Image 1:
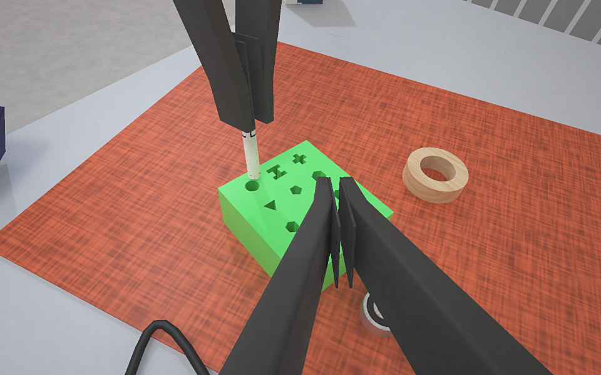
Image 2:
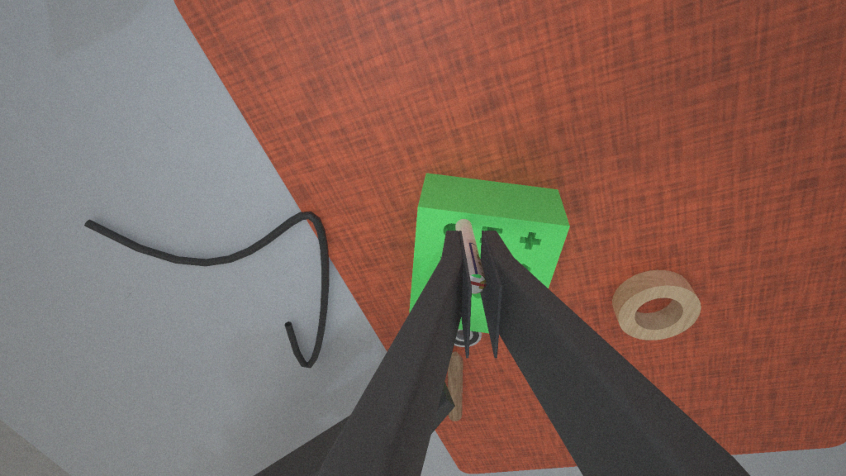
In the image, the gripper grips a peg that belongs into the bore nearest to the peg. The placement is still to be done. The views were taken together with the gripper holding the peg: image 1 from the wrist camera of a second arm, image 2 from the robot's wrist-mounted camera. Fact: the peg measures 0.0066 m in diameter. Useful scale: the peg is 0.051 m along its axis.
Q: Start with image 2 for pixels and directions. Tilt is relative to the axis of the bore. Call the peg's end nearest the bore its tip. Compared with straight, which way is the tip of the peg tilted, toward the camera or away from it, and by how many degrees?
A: Away from the camera, 13.1°
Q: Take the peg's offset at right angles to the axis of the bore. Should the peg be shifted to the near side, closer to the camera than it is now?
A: No
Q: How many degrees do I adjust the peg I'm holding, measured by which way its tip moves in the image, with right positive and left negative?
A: 4.9°
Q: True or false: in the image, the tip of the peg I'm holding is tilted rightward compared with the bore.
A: False
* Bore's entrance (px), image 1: (252, 185)
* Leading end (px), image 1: (254, 176)
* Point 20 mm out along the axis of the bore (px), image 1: (250, 159)
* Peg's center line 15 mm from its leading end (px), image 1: (251, 153)
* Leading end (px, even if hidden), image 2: (463, 225)
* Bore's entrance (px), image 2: (452, 230)
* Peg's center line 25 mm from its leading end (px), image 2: (468, 250)
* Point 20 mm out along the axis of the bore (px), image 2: (449, 260)
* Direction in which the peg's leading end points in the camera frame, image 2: [0.00, -0.38, 0.92]
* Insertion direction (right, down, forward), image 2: [0.10, -0.58, 0.81]
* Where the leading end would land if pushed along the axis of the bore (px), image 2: (463, 224)
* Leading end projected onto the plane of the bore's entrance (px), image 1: (254, 178)
